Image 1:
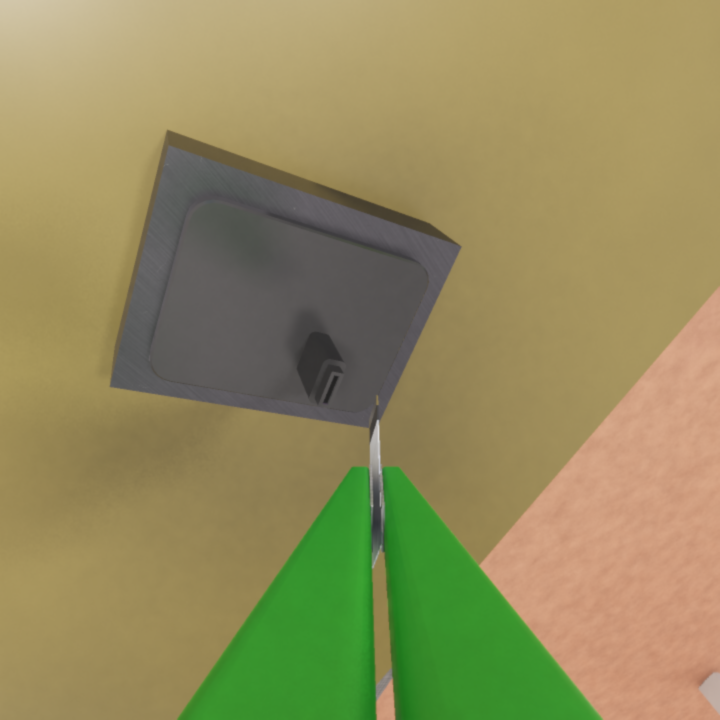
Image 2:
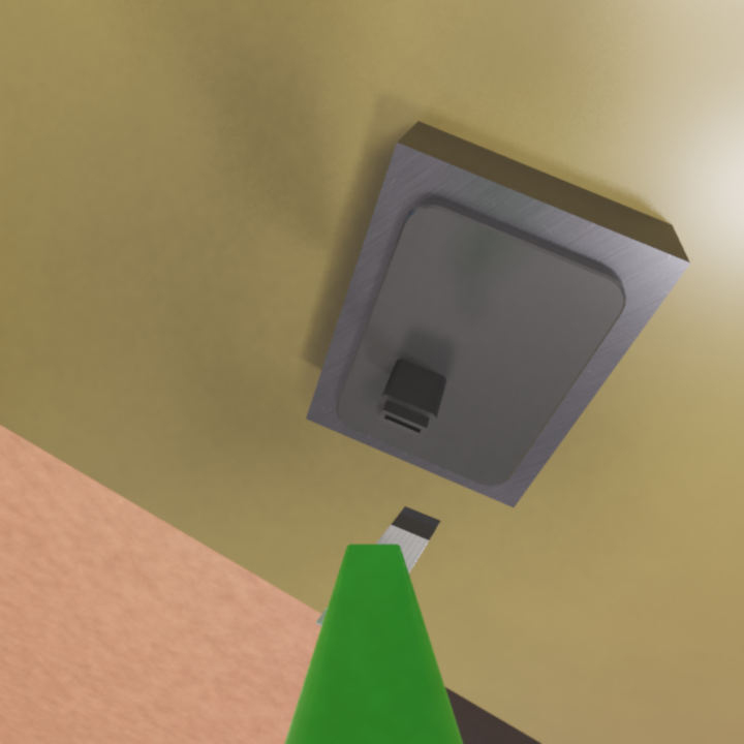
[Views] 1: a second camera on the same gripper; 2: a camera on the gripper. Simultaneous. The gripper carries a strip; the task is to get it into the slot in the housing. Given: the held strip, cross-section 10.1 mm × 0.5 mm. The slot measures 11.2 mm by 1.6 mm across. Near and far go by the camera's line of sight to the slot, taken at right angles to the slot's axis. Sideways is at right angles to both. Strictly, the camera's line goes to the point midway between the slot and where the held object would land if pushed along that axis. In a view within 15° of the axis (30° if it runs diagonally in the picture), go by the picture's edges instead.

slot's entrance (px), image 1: (330,390)
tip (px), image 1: (373,407)
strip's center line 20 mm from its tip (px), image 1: (374,460)
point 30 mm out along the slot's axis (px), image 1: (356,443)
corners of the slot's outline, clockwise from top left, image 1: (334,376), (338,376), (327,404), (323,403)
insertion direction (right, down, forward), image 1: [-0.30, -0.48, 0.82]
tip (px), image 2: (422,514)
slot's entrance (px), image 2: (402,424)
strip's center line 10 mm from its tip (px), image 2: (409,533)
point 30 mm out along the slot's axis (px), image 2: (377,495)
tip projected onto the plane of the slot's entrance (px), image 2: (440,442)
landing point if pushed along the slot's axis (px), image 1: (345,358)
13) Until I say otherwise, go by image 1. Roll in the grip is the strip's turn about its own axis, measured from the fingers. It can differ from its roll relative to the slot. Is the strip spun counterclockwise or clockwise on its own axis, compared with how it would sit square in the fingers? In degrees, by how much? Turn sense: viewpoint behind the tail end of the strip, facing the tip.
12° clockwise
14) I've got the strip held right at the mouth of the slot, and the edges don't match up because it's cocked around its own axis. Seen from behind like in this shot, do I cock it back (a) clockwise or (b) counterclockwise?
a
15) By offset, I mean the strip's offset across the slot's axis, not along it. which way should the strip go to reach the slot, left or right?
left
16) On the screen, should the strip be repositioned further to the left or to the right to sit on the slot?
It should be repositioned further to the left.
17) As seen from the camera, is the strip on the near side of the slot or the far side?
near
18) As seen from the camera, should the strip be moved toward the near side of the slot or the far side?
far
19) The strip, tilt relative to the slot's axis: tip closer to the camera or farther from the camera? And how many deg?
1° closer
